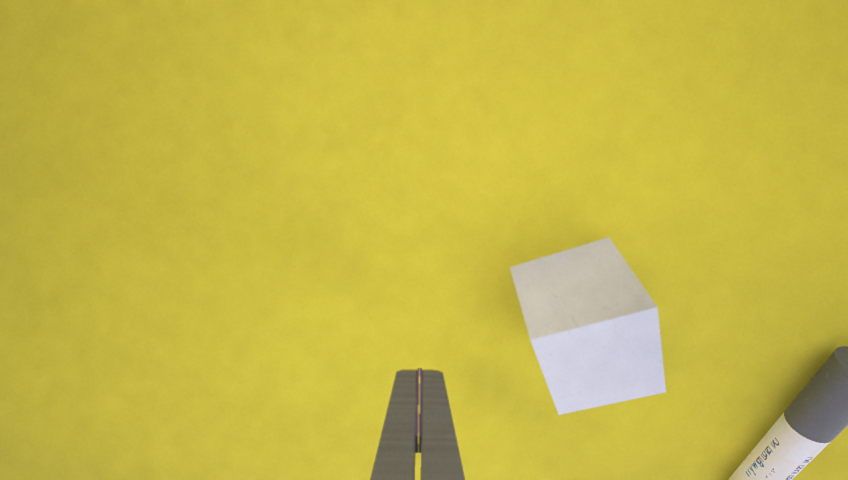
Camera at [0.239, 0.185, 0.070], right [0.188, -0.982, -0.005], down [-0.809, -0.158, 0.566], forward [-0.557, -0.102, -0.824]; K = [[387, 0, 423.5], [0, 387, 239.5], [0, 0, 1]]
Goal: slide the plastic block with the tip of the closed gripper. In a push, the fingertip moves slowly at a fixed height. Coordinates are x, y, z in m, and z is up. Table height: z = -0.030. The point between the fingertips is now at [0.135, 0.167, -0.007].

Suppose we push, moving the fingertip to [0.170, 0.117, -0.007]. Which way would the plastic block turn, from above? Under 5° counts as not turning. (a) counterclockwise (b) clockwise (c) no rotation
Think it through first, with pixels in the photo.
The push goes from [419, 376] to [615, 322].
In the photo, it goes mostly right.
The center of mass is at [583, 326]. Projected to the push's height, it's at [592, 346].
The push's line passes above the center of mass.
Pushing right, above the center of mass, turns it clockwise.
Answer: b
